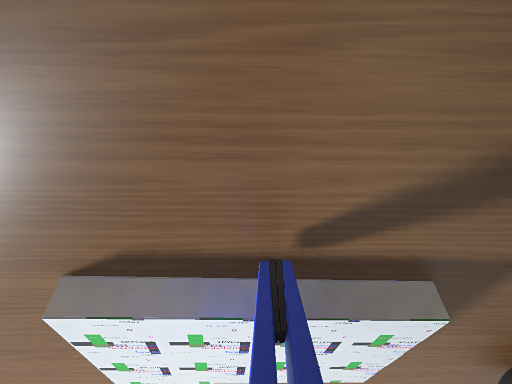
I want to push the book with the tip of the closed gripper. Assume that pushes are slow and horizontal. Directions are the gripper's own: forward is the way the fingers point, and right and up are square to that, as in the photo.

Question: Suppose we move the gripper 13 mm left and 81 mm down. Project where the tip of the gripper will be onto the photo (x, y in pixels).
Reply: [247, 332]

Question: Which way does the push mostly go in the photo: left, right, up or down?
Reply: down

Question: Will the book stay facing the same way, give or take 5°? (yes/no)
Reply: yes

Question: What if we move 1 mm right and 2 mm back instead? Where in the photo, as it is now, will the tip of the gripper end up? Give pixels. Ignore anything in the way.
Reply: [277, 270]
